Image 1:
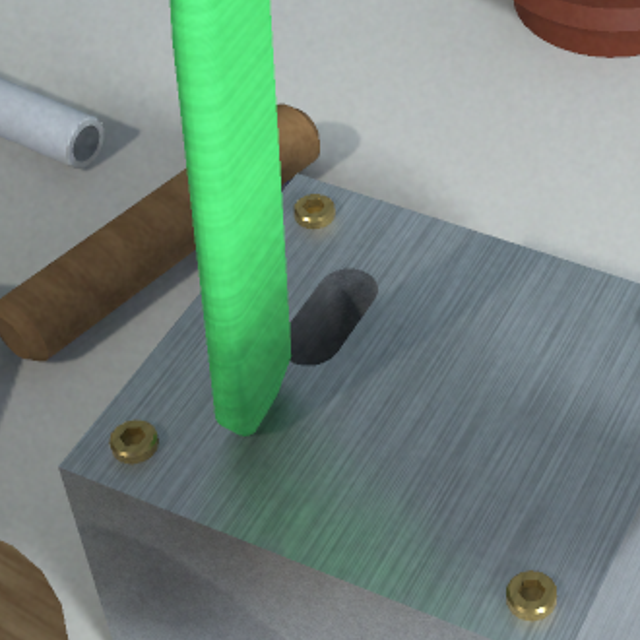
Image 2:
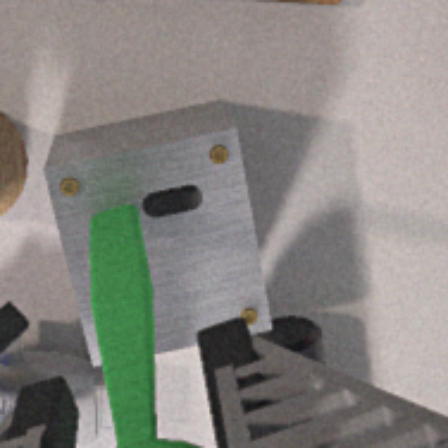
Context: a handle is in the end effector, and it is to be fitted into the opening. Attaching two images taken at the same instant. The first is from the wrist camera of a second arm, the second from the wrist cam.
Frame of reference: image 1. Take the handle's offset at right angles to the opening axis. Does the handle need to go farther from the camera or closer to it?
Farther from the camera, by 12.1 mm.

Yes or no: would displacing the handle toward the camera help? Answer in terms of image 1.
No

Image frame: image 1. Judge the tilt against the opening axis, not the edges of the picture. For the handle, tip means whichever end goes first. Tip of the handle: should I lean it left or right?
Right.

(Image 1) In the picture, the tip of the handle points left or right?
left

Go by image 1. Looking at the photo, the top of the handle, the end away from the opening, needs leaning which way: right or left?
left

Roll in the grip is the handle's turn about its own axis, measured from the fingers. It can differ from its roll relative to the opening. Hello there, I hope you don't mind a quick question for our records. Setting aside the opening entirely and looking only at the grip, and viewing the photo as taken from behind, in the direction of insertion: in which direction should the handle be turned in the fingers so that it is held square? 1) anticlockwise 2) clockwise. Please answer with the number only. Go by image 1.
1

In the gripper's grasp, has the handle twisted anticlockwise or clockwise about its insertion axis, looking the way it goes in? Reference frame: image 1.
Clockwise

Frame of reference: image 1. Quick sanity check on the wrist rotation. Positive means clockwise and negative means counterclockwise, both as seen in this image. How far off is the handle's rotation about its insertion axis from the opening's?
-5°

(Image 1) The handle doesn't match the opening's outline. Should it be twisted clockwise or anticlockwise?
clockwise

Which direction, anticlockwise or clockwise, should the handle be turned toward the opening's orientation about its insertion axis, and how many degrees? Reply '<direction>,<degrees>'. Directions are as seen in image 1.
clockwise,5

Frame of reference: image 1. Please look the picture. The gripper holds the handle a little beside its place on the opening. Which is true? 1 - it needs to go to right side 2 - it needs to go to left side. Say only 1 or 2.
1

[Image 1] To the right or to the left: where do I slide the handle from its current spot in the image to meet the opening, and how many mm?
To the right, 9.0 mm

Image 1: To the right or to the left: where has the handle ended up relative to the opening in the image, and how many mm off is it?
To the left, 9.0 mm
